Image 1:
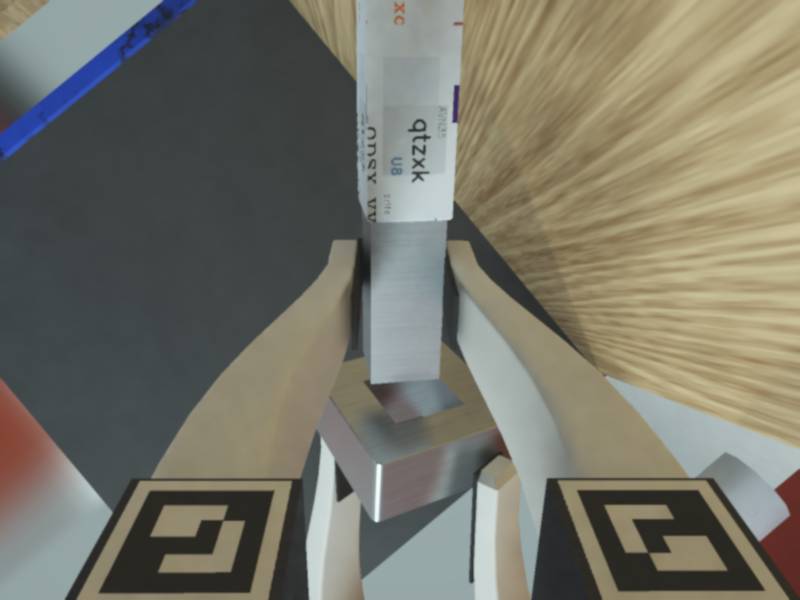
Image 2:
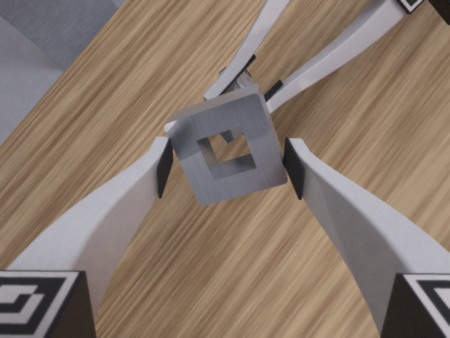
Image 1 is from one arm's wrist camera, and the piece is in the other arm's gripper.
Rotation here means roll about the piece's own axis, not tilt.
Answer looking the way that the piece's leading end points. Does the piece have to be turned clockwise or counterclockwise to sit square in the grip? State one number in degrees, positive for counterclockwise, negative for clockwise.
-22
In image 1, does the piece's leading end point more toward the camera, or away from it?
Toward
